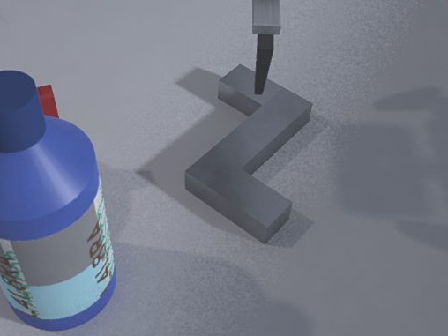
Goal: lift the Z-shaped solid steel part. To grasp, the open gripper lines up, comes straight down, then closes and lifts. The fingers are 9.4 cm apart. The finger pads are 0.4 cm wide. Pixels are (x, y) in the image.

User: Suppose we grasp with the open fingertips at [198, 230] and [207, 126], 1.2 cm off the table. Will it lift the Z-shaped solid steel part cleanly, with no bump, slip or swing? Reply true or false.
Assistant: false
